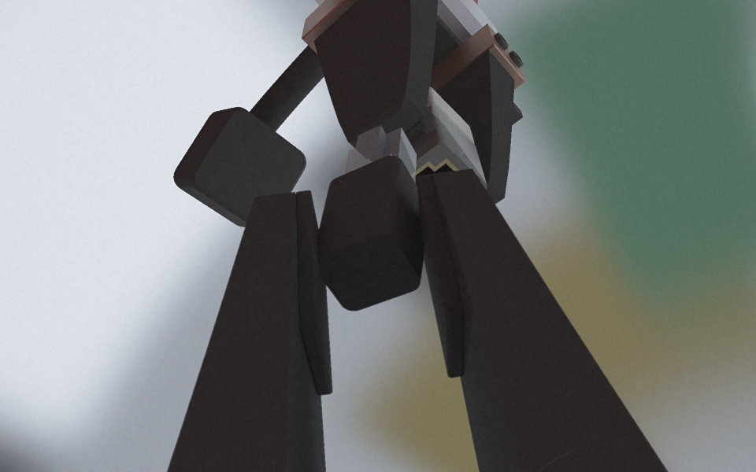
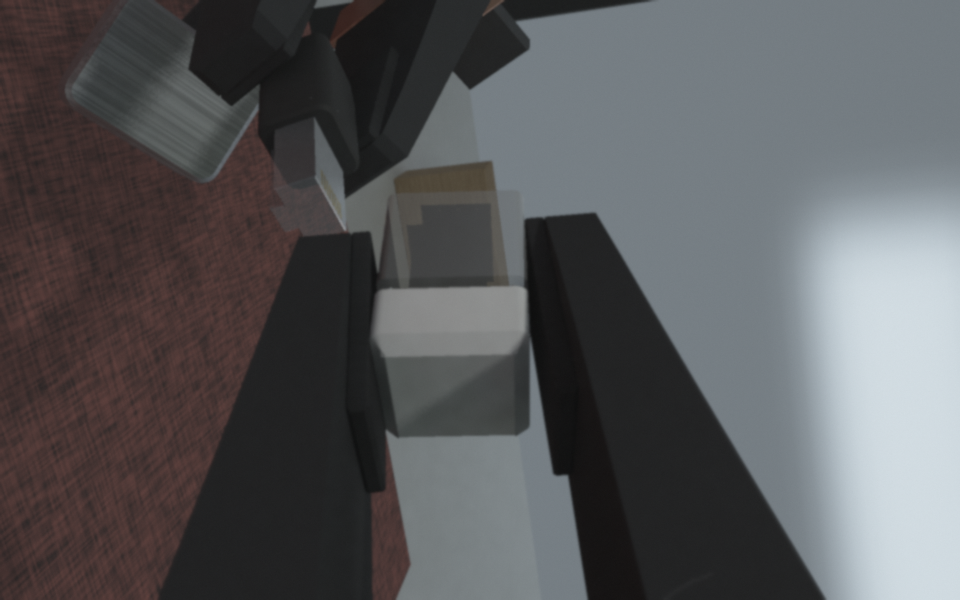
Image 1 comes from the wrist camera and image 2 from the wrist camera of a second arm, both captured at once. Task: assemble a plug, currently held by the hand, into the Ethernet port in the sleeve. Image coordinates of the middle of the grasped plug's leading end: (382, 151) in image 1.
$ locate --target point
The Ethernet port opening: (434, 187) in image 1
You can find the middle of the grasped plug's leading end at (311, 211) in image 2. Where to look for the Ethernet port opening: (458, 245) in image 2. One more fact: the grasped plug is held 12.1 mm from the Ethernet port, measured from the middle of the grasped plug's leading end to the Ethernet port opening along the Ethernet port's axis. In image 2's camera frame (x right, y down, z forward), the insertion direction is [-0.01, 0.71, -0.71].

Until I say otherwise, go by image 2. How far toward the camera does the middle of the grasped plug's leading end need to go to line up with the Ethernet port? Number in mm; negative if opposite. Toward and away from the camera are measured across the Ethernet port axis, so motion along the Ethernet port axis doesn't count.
8.0

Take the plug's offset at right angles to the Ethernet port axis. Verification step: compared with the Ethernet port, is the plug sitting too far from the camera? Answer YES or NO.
YES

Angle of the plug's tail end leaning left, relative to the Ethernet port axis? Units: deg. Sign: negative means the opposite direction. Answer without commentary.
9

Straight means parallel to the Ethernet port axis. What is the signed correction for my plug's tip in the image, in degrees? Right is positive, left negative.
-9°

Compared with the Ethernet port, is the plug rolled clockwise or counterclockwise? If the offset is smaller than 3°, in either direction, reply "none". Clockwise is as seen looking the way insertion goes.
clockwise

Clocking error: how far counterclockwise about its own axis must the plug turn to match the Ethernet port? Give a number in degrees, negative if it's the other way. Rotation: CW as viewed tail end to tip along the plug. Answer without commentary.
14

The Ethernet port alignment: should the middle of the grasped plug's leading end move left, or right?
right
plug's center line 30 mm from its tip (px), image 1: (371, 243)
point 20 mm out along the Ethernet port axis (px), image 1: (446, 246)
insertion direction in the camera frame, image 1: [-0.06, -0.66, 0.75]
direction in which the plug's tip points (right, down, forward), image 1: [0.07, -0.60, 0.80]
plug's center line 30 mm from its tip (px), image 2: (308, 97)
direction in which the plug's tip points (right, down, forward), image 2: [0.15, 0.72, -0.68]
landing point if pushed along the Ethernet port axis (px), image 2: (298, 266)
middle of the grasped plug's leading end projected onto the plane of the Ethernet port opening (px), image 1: (379, 119)

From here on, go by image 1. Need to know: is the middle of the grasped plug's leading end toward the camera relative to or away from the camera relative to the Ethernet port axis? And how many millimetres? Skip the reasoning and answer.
toward, 20.7 mm

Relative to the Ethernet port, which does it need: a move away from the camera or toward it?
away
